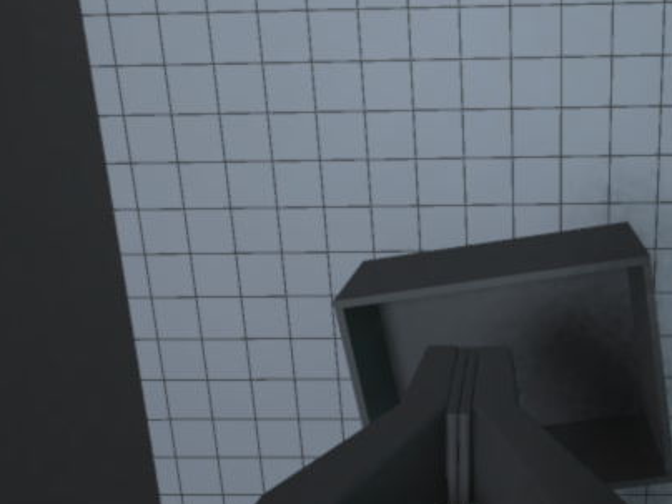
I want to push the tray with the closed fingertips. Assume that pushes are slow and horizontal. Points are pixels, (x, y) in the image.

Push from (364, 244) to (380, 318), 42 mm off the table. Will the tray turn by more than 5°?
Yes
